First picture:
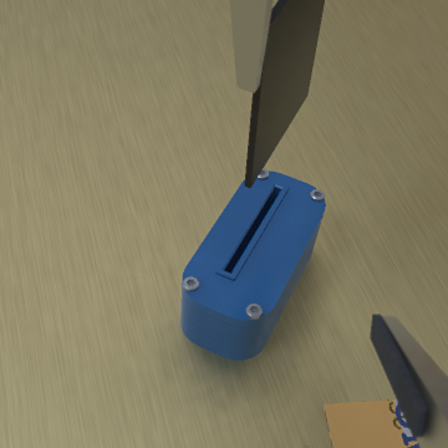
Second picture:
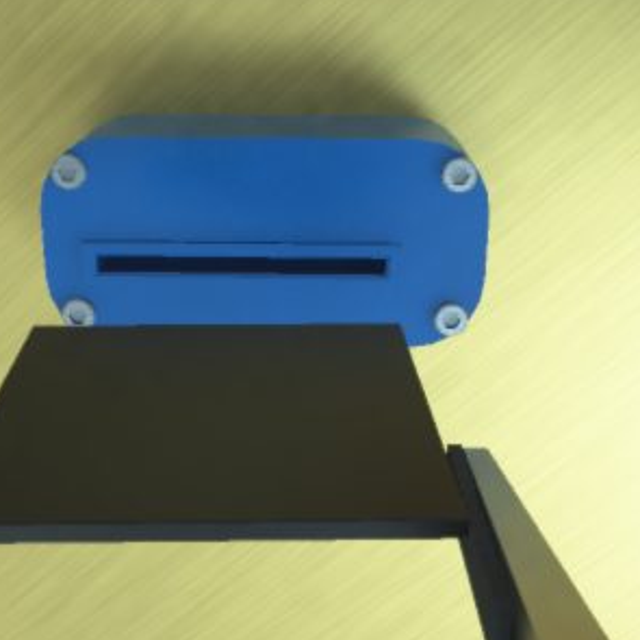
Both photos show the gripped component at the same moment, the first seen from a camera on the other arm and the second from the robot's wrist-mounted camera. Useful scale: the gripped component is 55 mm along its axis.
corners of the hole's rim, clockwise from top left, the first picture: [275, 185], [281, 187], [231, 272], [224, 269]

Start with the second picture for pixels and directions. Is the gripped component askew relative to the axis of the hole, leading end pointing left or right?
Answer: left
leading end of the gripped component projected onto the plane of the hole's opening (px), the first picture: [260, 229]
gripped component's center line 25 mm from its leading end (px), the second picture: [210, 404]
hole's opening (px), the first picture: [254, 226]
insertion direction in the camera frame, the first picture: [-0.08, 0.58, 0.81]

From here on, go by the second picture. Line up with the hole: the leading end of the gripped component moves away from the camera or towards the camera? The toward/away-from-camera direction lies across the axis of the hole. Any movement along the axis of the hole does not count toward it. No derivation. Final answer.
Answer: away

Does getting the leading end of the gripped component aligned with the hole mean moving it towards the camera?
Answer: no
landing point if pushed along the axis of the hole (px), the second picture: [241, 250]
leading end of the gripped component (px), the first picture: [277, 138]
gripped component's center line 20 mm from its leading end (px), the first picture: [285, 88]
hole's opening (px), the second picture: [240, 266]
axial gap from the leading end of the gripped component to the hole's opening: 44 mm
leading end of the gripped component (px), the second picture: [217, 331]
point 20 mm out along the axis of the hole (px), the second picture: [230, 300]
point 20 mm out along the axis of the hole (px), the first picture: [261, 188]

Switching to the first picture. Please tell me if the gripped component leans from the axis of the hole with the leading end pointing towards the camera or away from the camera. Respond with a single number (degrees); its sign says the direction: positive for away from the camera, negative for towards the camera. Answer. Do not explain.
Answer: 3
